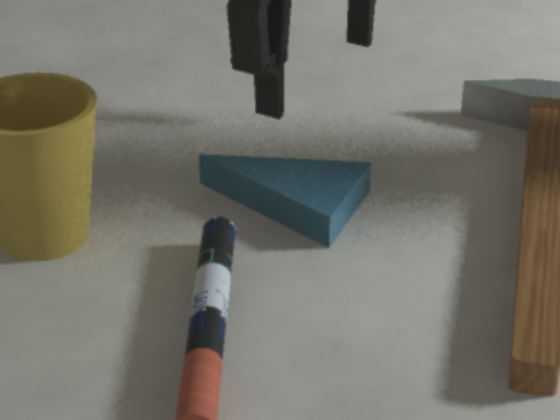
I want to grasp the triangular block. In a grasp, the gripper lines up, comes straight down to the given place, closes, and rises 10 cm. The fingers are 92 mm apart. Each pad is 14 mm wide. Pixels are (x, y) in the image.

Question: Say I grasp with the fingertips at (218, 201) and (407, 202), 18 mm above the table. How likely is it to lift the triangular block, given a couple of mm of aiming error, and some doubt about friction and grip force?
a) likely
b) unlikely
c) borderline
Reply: c
